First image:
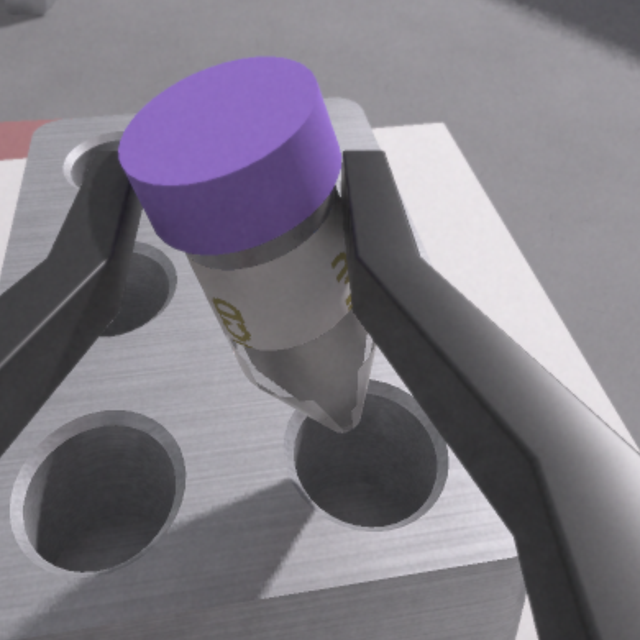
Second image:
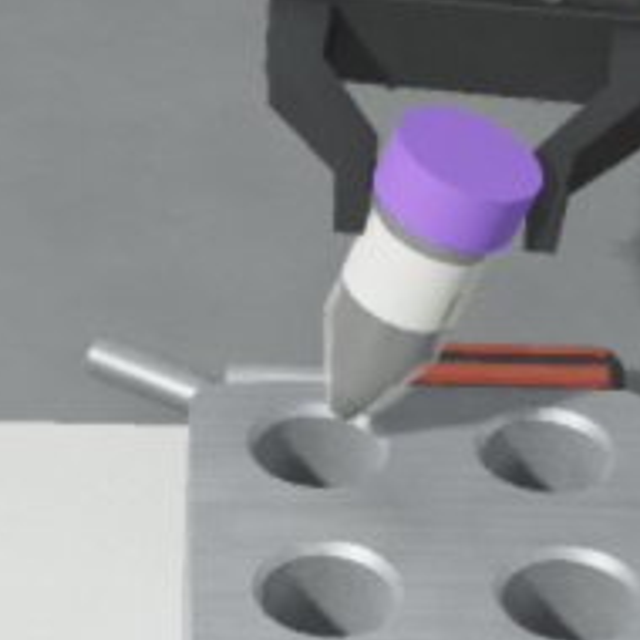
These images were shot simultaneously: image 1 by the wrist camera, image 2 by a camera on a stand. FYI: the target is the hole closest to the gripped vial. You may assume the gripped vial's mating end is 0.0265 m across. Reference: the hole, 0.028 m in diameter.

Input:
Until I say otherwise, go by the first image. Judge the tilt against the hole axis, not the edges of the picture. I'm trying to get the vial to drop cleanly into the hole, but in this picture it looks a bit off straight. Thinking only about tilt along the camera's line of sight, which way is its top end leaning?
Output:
Toward the camera

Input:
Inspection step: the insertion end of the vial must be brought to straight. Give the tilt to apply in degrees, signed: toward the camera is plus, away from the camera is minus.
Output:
2.7°

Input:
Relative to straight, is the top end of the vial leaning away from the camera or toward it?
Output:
It leans 2.7 degrees toward the camera.

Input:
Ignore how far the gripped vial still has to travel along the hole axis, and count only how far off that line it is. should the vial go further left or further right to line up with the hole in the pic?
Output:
further right

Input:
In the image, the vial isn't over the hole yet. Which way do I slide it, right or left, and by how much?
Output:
Right, 4.4 mm

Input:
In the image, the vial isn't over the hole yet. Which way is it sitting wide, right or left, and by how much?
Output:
Left, 4.4 mm

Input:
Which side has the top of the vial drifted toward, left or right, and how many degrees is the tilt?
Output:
Left, 17.5°

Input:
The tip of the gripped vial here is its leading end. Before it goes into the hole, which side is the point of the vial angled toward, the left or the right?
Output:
It's angled toward the right.
